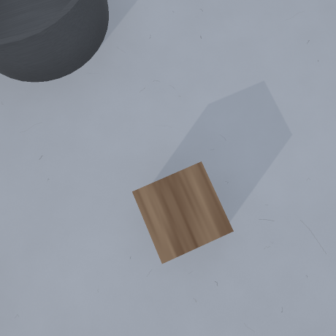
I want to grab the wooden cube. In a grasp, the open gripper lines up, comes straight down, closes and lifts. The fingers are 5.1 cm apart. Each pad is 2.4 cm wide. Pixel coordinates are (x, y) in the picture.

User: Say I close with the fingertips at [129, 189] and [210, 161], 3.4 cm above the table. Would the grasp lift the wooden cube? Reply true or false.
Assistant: true
